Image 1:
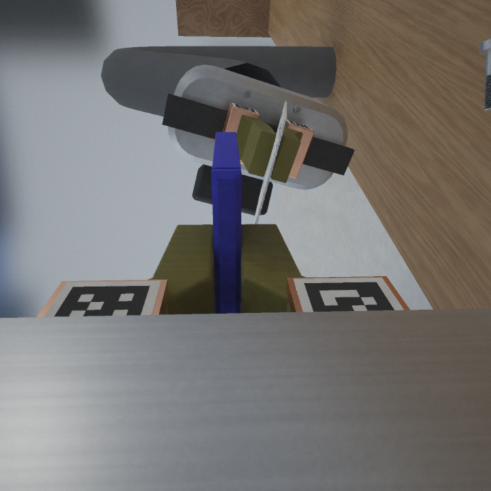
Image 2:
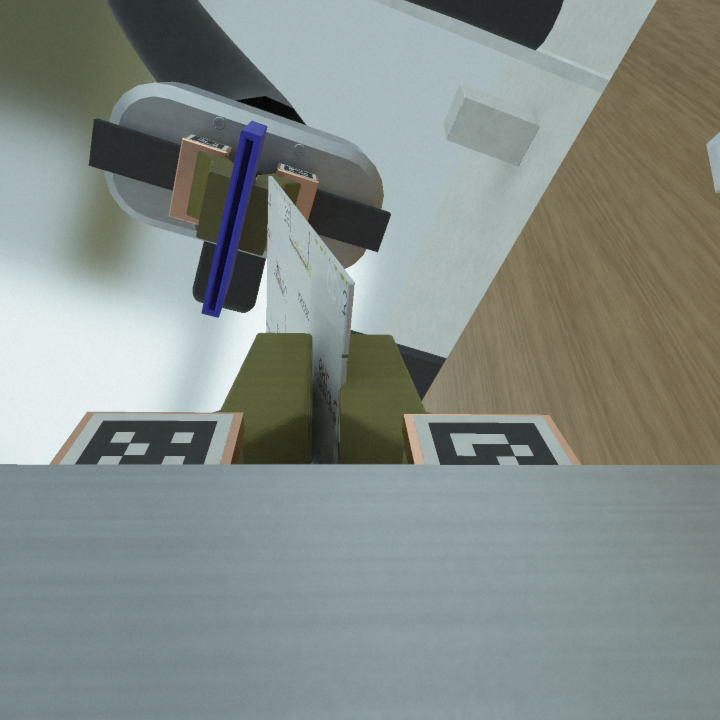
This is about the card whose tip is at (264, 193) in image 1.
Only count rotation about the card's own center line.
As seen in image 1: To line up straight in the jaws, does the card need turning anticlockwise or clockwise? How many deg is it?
Clockwise, 3°
